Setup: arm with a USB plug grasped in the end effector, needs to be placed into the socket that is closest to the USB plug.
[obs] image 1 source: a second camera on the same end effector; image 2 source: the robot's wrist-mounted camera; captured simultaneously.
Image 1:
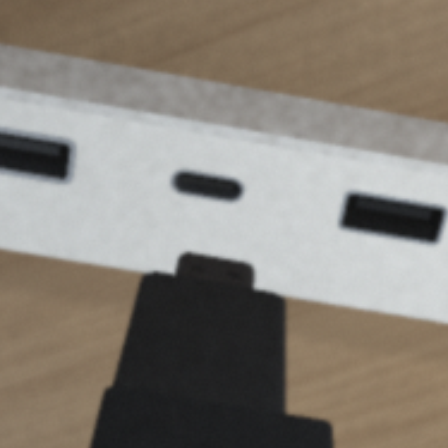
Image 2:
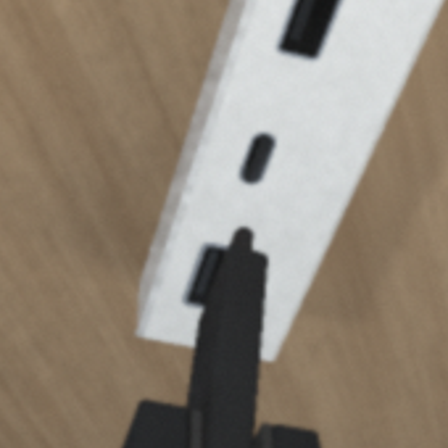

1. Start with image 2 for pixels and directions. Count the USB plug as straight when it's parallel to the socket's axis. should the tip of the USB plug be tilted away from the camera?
no

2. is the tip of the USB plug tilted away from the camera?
yes

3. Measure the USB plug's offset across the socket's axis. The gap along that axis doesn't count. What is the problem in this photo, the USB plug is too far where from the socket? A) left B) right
A

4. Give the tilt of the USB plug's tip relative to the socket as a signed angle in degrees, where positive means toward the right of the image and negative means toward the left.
+5°

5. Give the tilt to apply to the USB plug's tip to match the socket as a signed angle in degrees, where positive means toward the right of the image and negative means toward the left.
-5°

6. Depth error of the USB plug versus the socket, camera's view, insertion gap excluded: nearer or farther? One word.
nearer

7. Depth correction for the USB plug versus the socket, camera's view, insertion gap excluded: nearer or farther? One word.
farther

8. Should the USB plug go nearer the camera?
No
